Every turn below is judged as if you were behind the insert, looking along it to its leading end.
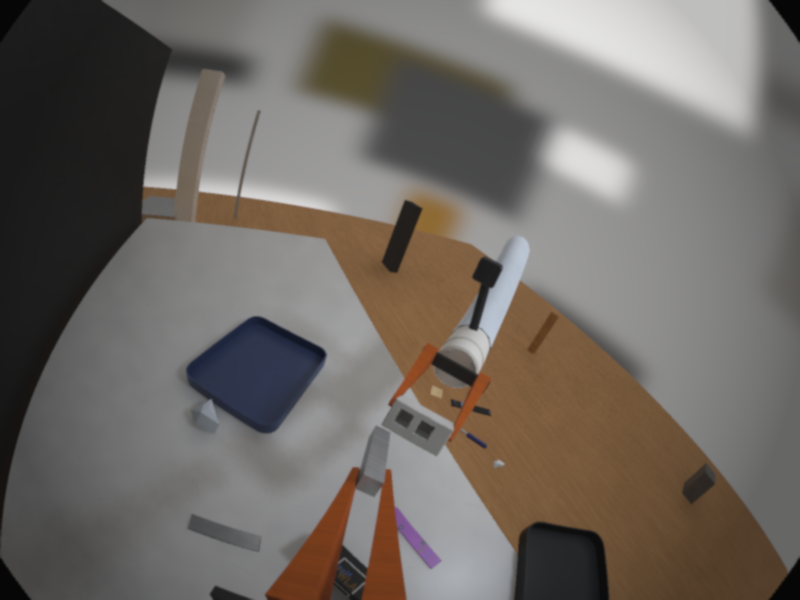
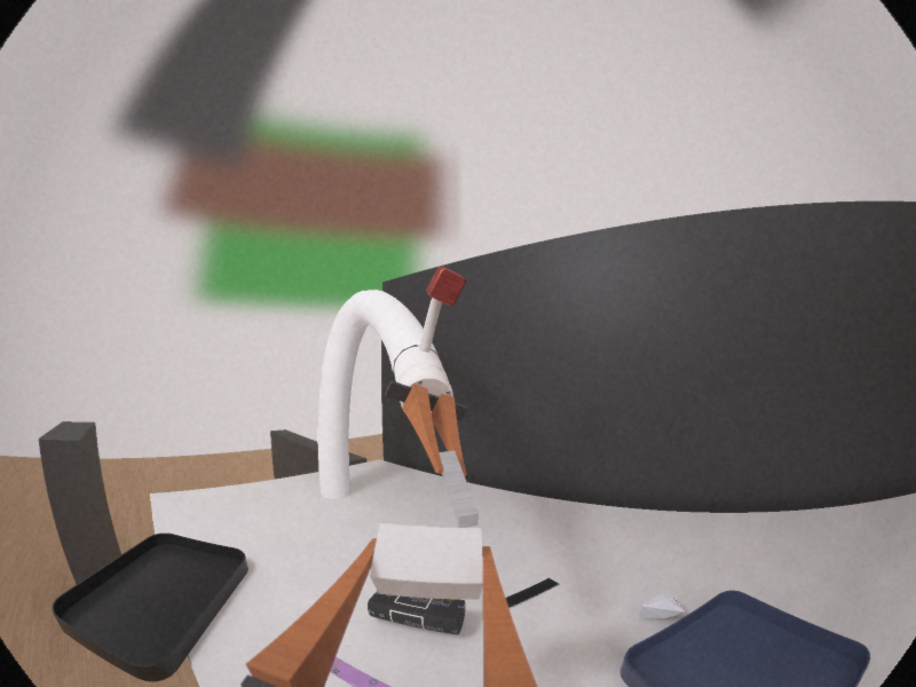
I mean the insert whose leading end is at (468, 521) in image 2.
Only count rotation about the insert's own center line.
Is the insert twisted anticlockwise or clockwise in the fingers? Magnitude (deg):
27 deg clockwise
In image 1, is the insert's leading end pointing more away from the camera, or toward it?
away
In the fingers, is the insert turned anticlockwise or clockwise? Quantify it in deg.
27 deg clockwise
